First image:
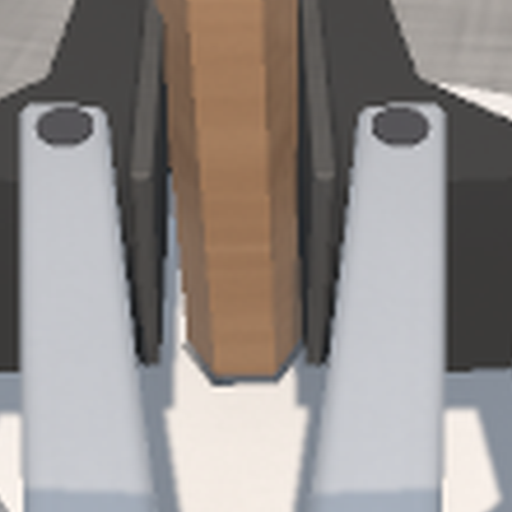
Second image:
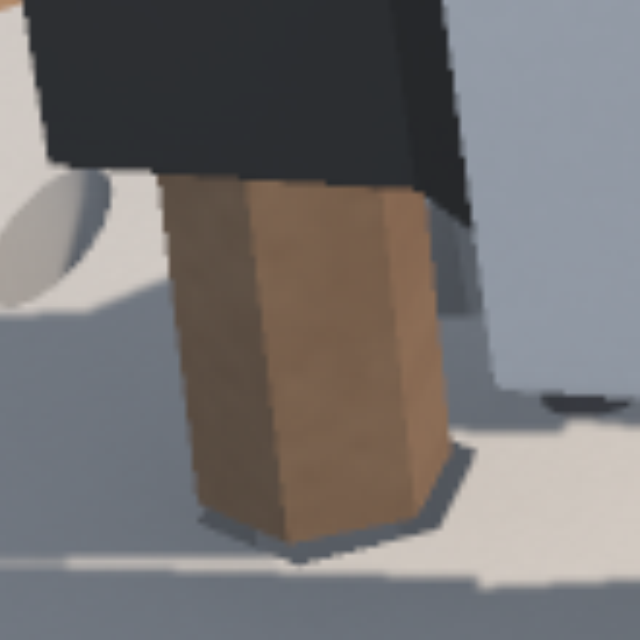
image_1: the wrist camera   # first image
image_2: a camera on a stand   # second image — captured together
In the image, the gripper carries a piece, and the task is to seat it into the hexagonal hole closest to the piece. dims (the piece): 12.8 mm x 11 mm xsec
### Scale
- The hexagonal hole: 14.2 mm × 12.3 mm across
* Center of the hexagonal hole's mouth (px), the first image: [245, 344]
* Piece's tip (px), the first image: [244, 337]
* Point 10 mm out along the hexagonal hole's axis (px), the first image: [238, 283]
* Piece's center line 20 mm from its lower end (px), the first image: [238, 215]
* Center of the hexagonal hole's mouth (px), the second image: [338, 486]
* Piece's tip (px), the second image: [324, 477]
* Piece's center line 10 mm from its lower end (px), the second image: [304, 298]
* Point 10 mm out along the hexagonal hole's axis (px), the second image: [306, 311]
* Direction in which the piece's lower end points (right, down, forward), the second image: [0.04, 0.84, 0.55]
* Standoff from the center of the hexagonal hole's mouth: 0.5 mm
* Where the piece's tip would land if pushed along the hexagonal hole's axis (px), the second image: [326, 486]
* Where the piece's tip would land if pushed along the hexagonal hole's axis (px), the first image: [245, 340]

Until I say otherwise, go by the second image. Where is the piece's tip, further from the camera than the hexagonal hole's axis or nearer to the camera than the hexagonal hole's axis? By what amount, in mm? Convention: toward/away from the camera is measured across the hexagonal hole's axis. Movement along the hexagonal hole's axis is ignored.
0.2 mm further

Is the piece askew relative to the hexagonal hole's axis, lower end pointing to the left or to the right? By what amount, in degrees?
3 deg left

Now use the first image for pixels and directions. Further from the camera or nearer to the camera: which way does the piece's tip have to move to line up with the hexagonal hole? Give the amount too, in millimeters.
0.6 mm nearer
